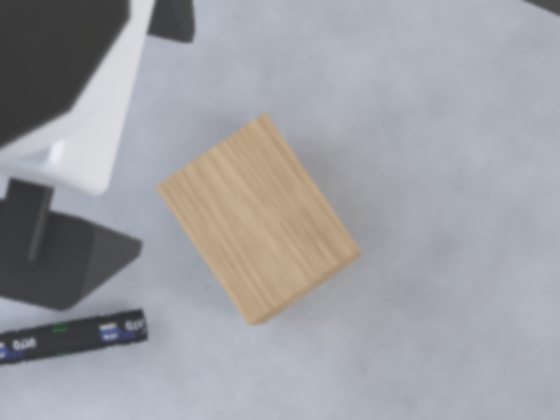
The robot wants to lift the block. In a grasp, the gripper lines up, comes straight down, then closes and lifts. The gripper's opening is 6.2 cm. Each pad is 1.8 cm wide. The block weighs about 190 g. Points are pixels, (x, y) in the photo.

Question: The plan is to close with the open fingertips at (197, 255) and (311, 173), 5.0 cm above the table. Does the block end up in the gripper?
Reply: Yes.
